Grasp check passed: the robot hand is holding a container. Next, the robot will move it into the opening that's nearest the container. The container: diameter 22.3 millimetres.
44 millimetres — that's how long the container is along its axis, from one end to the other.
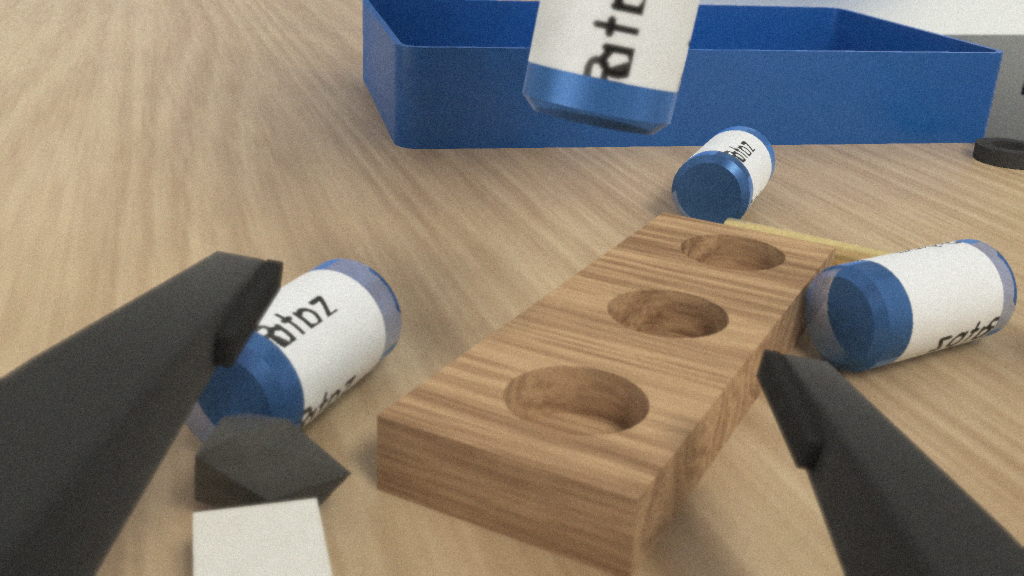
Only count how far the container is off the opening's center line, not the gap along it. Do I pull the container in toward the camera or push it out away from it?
Pull it in toward the camera, 0.8 mm.

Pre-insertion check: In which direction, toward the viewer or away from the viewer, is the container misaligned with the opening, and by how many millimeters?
Away from the viewer, 0.8 mm

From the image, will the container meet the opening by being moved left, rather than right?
No

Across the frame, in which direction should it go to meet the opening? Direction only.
right

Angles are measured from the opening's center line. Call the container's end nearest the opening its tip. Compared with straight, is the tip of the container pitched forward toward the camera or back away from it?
The tip is pitched forward toward the camera.

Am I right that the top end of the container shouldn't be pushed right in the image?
Yes
